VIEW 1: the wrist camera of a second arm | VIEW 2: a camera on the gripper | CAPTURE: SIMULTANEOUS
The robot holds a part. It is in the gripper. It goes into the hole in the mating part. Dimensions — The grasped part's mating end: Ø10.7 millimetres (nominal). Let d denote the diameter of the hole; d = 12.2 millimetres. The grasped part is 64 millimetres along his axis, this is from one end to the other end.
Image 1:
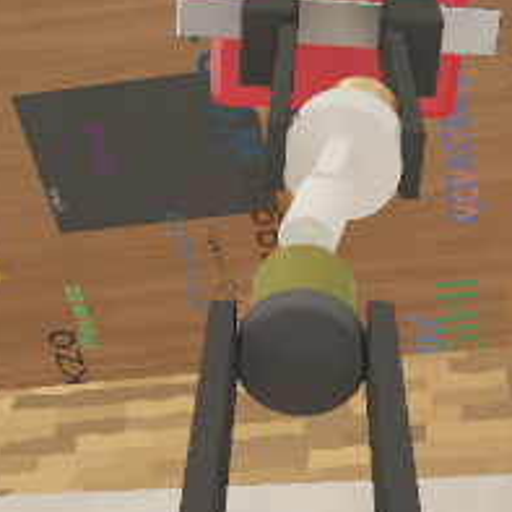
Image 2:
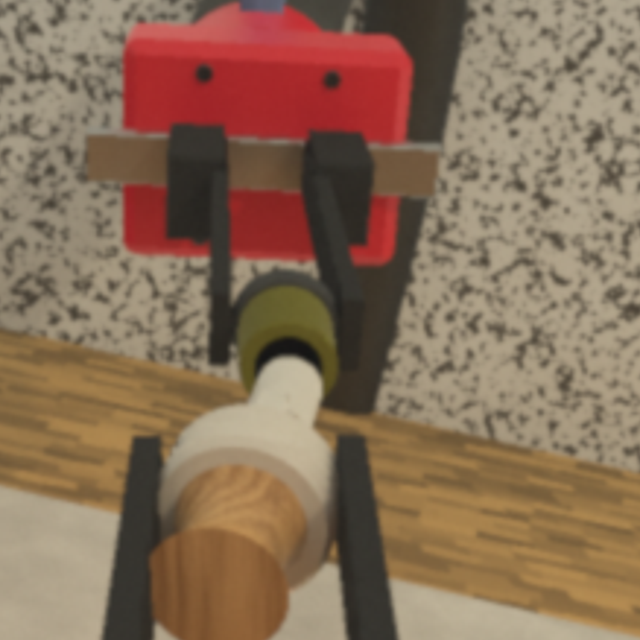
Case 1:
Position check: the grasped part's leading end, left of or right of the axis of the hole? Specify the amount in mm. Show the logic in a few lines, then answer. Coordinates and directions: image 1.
Tip at [306, 242], hole at [303, 288]
Gap along the axis ≈ 12.9 mm
Pushed straight in, it lands at [305, 276]
Its miss has a component of 0.9 px right
Scale that way ≈ 5.86 px/mm
Offset = 0.9 / 5.86 = 0.2 mm
So: Right, 0.2 mm

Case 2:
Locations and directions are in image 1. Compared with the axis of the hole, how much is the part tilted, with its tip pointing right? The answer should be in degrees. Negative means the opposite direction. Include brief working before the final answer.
Tip at [306, 242]
50 mm back along its center line: [351, 139]
If it were straight, that would be at [310, 138]
The difference has a component of 40.5 px right
At about 4.61 px/mm, that's 40.5 / 4.61 = 8.8 mm
Its back end leans asin(8.8 / 50) = 10° that way, so its tip points left
So: -10

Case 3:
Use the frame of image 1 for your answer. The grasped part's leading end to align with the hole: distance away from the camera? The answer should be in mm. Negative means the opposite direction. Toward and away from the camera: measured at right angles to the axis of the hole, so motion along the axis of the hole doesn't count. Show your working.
Image 1: tip at [306, 242], hole at [303, 288]
Image 2: tip at [290, 386], hole at [288, 368]
Let g be the gap along the axis, d the offset away from image 1's camera, and s the offset to the right in image 1
s ≈ 0.2 mm
In image 1 it looks 8.3 mm out along the axis: 0.48 g - 0.88 d = 8.3
In image 2 it looks 3.0 mm out along the axis: 0.4 g + 0.91 d - 0.1 s = 3.0
Solving: g = 12.9 mm, d = -2.4 mm
So: 2.4

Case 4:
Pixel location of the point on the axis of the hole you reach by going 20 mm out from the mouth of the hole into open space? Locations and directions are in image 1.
[305, 236]

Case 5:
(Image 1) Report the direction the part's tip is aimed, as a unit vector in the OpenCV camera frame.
[-0.19, 0.52, -0.83]

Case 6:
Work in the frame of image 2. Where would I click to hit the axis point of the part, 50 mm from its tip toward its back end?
[236, 535]

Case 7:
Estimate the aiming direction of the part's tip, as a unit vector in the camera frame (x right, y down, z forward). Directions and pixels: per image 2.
[0.15, -0.44, 0.88]

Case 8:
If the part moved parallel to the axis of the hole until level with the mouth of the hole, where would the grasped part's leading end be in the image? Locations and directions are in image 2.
[287, 355]

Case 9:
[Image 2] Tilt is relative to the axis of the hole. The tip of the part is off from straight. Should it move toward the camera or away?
toward

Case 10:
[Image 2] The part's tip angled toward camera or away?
away
